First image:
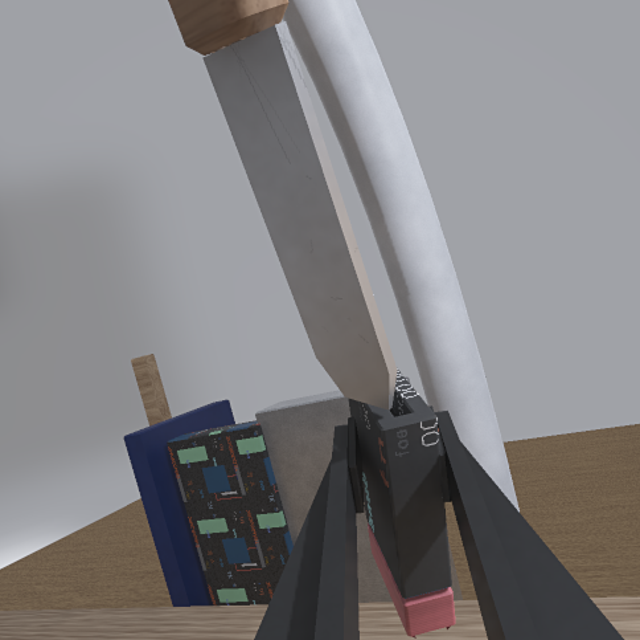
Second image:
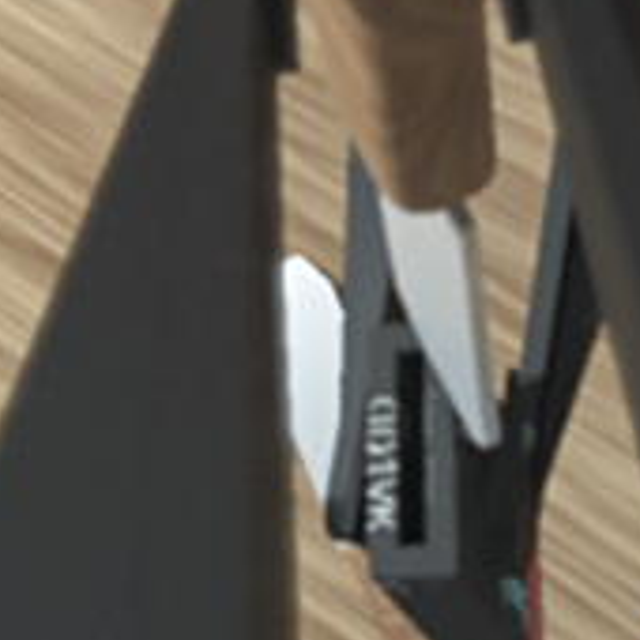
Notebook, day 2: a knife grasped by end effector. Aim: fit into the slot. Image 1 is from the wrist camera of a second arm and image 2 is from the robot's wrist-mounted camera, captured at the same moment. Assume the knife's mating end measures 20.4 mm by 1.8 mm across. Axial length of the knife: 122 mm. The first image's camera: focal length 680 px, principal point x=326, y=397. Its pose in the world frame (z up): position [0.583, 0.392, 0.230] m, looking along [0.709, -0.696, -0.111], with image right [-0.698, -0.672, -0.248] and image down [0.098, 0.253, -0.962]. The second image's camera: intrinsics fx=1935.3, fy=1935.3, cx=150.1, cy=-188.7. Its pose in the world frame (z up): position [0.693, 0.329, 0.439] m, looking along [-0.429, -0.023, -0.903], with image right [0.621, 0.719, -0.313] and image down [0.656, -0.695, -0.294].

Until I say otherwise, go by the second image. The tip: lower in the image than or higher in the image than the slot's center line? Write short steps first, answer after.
Tip at x=450, y=387, slot at x=411, y=445
Gap along the axis ≈ 1.2 mm
Pushed straight in, it lands at x=453, y=391
Its miss has a component of 47.2 px up in the image
Scale that way ≈ 8.78 px/mm
Offset = 47.2 / 8.78 = 5.4 mm
So: higher
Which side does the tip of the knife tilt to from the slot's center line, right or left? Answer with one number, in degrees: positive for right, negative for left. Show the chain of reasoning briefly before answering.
Tip at x=450, y=387
50 mm back along its center line: x=420, y=185
If it were straight, that would be at x=323, y=193
The difference has a component of 95.6 px right
At about 10.62 px/mm, that's 95.6 / 10.62 = 9.0 mm
Its back end leans asin(9.0 / 50) = 10° that way, so its tip points left
So: -10
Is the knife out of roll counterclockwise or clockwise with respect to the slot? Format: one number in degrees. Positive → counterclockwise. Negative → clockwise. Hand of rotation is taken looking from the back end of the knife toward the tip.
27
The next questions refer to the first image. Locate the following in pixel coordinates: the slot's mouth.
x=385, y=389
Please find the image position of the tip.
x=367, y=402
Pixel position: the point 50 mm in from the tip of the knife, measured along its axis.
x=266, y=114
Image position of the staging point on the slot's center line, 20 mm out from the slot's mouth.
x=372, y=286
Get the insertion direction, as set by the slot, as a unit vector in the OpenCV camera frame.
[0.15, 0.89, 0.42]
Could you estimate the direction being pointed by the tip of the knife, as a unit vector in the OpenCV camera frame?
[0.32, 0.84, 0.44]
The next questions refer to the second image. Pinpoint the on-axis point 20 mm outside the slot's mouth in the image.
x=362, y=379
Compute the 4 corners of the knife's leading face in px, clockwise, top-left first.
x=422, y=342, x=429, y=339, x=480, y=434, x=473, y=437
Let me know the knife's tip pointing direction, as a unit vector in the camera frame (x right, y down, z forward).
[0.18, 0.60, 0.78]
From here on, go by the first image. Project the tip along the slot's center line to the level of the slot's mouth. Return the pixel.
x=368, y=408
